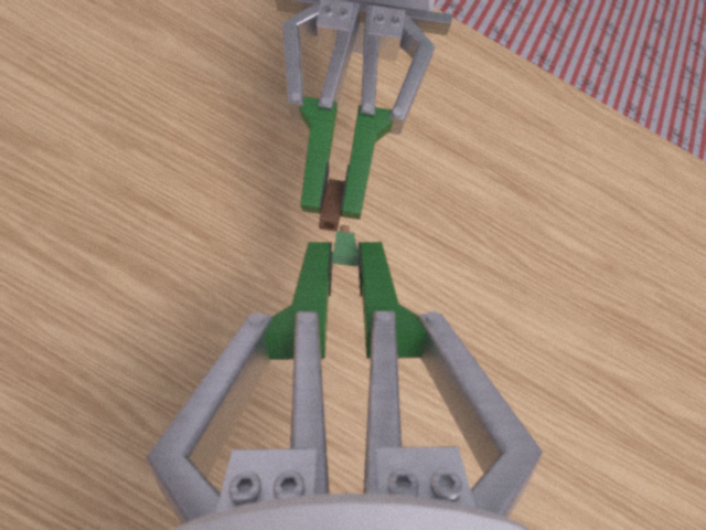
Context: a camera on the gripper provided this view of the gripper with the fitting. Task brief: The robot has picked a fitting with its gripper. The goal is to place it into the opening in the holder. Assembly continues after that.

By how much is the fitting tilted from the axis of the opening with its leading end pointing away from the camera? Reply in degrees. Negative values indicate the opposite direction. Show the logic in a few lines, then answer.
Leading end at (345, 228)
30 mm back along its center line: (345, 260)
If it were straight, that would be at (336, 277)
The difference has a component of 15.2 px closer to the camera
At about 1.45 px/mm, that's 15.2 / 1.45 = 10.5 mm
Its tail end leans asin(10.5 / 30) = 20° that way, so its leading end points farther from the camera
So: +20
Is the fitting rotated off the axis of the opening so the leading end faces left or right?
left
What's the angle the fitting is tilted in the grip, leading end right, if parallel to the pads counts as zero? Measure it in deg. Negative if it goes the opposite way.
0
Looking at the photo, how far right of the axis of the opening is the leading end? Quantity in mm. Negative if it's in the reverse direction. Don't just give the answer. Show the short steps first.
Leading end at (345, 228), opening at (328, 225)
Gap along the axis ≈ 0.8 mm
Pushed straight in, it lands at (345, 226)
Its miss has a component of 16.8 px right
Scale that way ≈ 2.08 px/mm
Offset = 16.8 / 2.08 = 8.1 mm
So: +8.1
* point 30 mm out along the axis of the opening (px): (317, 274)
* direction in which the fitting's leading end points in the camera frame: [-0.02, -0.52, 0.85]
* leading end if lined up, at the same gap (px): (328, 226)
